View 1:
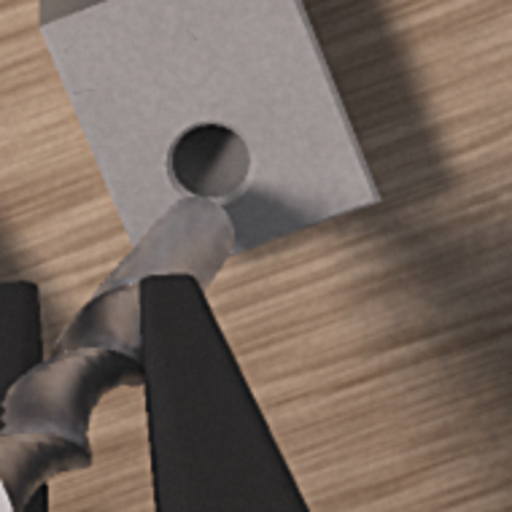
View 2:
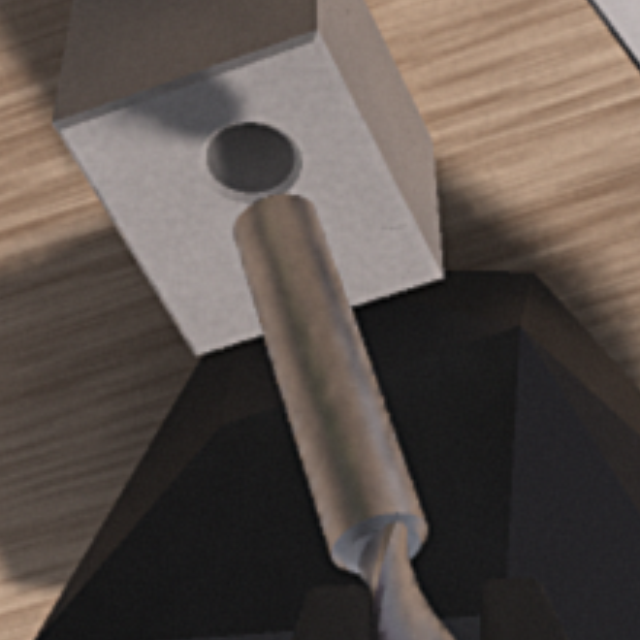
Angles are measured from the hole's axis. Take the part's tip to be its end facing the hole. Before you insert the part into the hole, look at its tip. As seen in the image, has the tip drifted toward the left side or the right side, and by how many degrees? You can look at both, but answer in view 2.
The left side, 15 degrees

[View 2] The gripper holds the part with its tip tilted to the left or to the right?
The tip is tilted to the left.

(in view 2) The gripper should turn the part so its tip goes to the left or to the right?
So the tip goes to the right.

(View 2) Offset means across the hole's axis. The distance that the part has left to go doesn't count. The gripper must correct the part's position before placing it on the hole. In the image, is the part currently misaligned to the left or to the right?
To the right

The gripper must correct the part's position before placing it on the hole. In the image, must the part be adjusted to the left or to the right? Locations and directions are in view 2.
To the left

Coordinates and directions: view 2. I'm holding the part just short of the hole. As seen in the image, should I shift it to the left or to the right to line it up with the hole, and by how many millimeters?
To the left, 2 mm

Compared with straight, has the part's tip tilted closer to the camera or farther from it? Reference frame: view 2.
Closer to the camera.

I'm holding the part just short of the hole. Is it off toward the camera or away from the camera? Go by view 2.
It's off toward the camera.

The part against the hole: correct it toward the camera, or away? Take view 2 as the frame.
away

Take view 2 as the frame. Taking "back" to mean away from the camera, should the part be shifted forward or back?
back
